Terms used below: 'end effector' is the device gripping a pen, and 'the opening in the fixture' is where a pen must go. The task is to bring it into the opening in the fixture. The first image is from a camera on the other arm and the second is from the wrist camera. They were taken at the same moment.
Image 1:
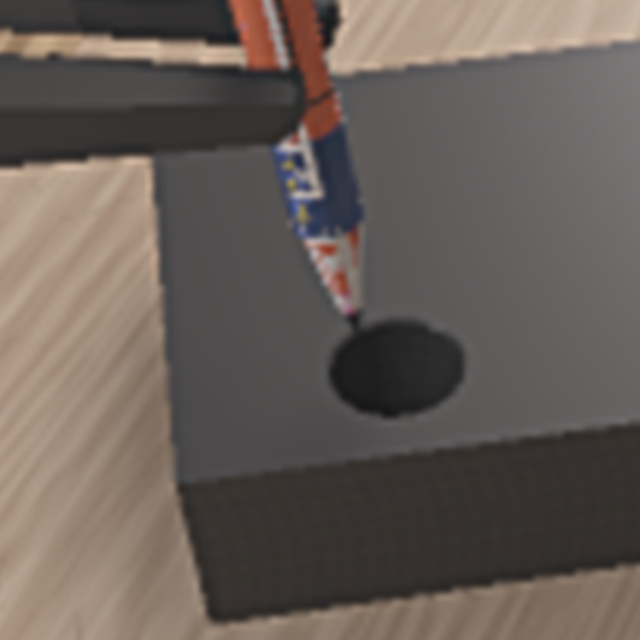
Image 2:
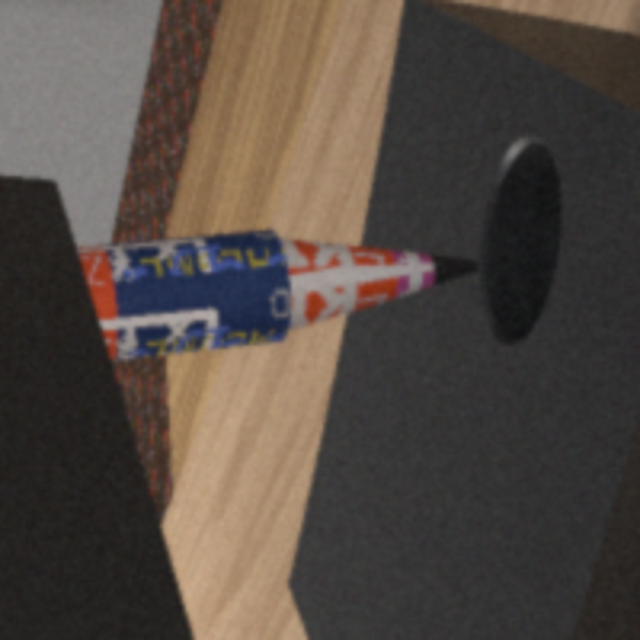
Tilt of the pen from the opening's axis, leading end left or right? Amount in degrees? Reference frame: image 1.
5 deg right
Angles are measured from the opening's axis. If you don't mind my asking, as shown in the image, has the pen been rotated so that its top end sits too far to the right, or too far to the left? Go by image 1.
Its top end sits 5° too far to the left.
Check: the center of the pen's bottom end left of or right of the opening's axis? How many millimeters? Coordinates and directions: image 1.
4 mm left
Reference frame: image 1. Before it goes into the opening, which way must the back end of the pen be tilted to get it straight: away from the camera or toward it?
The back end must be tilted 11° toward the camera.
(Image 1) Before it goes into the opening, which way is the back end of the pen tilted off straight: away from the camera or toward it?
The back end is tilted 11° away from the camera.
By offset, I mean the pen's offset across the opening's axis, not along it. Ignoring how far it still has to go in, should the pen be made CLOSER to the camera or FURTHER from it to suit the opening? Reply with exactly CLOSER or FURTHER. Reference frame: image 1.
CLOSER
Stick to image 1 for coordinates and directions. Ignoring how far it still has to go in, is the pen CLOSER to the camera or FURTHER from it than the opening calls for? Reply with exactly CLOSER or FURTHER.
FURTHER
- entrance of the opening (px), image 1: x=396, y=366
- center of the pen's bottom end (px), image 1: x=358, y=334
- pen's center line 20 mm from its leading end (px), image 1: x=320, y=187
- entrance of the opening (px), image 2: x=518, y=240
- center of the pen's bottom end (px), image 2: x=476, y=265
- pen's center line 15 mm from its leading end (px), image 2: x=287, y=284
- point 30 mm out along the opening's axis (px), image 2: x=142, y=192
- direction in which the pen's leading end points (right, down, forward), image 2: [0.99, -0.10, 0.03]
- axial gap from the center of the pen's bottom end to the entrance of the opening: 5 mm
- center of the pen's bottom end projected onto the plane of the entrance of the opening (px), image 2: x=530, y=273
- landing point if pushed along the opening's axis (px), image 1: x=362, y=361
